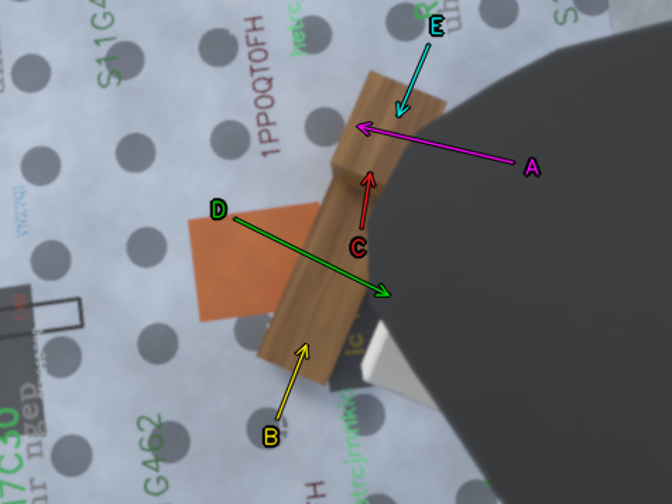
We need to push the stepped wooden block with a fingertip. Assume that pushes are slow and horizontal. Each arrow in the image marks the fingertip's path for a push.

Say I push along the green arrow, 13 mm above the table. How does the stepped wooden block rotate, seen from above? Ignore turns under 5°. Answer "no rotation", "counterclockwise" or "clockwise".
counterclockwise
